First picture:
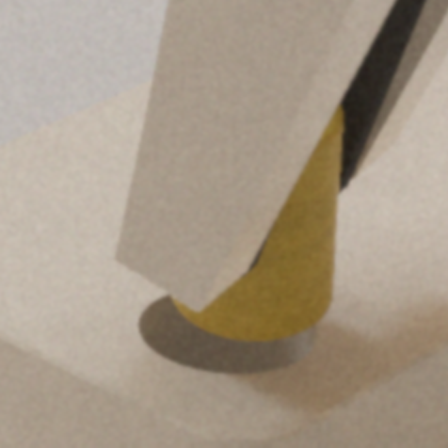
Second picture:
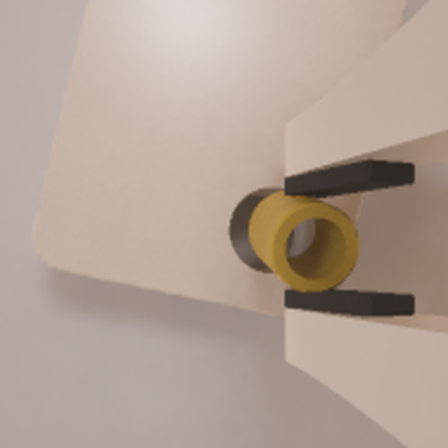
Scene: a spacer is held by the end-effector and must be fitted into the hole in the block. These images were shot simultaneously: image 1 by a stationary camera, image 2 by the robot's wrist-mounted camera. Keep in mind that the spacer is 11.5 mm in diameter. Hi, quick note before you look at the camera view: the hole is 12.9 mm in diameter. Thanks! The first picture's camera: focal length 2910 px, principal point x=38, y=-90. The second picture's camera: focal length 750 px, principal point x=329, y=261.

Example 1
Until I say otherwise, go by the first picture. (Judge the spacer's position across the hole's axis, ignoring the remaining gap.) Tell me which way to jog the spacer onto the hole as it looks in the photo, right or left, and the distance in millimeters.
Left, 1.6 millimeters
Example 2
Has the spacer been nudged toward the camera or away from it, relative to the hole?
Toward it
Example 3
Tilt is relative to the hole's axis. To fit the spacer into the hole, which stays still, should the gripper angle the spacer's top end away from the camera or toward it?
Angle the top end 10.6 degrees away from the camera.
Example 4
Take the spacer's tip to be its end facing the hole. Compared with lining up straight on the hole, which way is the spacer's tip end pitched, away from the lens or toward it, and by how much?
Away from the lens, 10.6°
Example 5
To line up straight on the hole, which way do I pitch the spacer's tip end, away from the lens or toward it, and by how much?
Toward the lens, 10.6°
